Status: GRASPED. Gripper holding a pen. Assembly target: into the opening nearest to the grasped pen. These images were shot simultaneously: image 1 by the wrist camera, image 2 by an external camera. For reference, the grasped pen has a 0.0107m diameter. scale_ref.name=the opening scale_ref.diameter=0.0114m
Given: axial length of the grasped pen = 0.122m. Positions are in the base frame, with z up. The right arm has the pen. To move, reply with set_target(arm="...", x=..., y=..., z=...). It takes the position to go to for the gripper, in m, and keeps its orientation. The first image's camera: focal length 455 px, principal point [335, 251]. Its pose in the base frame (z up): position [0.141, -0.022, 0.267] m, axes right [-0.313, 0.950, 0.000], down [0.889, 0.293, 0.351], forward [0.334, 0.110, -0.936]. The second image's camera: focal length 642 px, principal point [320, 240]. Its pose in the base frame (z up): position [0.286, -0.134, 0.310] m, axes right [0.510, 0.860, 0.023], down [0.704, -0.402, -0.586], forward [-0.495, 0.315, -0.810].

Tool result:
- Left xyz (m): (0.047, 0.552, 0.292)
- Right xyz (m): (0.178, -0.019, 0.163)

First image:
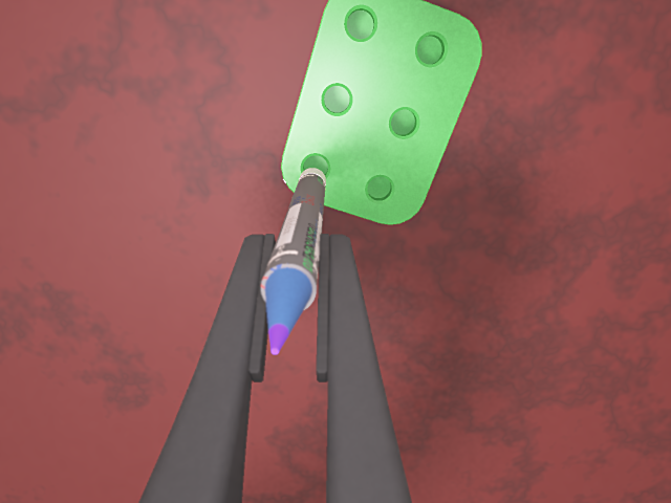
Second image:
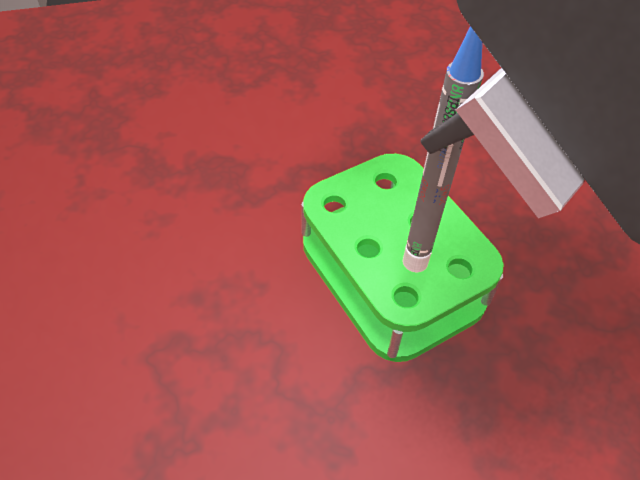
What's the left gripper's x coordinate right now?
0.047
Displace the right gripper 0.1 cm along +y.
set_target(arm="right", x=0.178, y=-0.018, z=0.163)
